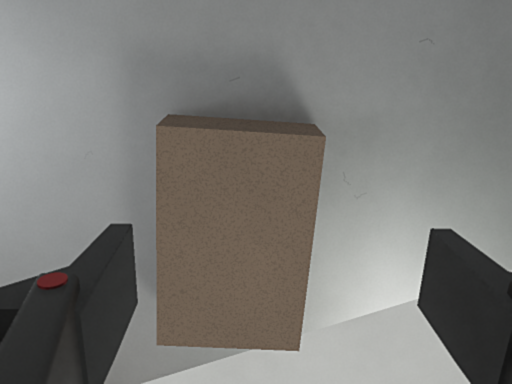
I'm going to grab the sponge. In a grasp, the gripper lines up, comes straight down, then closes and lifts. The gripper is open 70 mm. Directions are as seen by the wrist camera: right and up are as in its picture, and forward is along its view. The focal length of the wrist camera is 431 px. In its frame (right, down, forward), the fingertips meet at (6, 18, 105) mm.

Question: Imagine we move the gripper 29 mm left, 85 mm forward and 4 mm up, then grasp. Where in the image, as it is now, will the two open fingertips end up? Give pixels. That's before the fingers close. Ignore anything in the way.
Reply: (122, 223) and (282, 226)

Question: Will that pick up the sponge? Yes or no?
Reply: No
